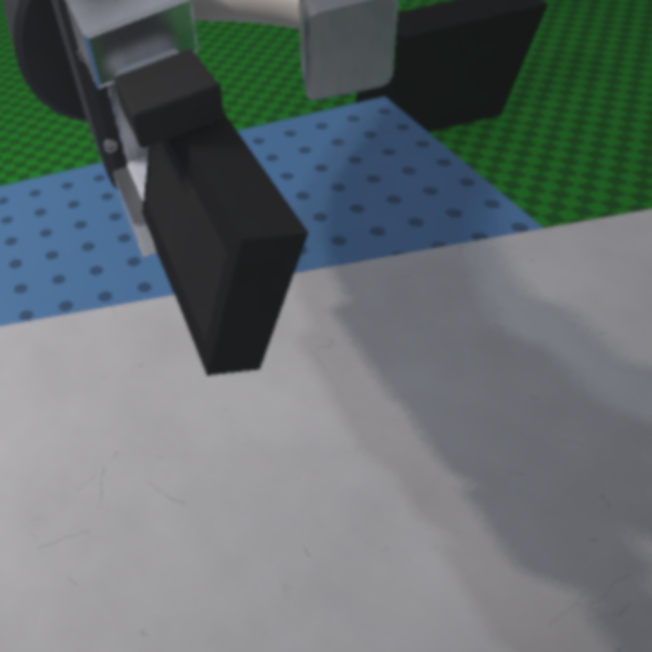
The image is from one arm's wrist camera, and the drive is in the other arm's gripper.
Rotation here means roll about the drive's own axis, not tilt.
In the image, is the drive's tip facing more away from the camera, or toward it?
toward
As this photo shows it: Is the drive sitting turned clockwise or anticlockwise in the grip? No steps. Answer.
clockwise
